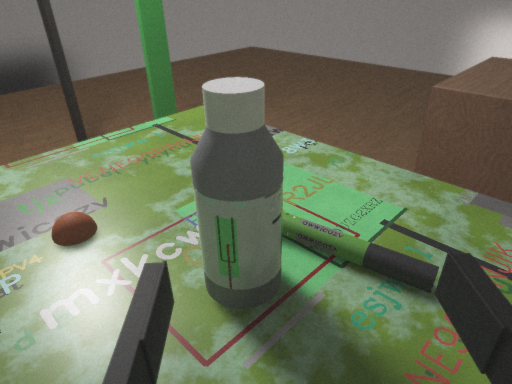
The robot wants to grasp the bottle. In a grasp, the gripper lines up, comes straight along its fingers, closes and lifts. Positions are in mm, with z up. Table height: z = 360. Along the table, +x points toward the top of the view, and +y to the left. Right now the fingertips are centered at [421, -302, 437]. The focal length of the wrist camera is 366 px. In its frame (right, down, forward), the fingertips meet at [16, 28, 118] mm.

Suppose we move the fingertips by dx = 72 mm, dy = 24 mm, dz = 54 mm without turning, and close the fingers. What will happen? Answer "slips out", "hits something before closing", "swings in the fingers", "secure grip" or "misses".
misses

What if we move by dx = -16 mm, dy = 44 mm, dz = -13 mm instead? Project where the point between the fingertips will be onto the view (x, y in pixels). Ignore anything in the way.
[165, 349]

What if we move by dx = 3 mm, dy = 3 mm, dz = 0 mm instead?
[297, 271]
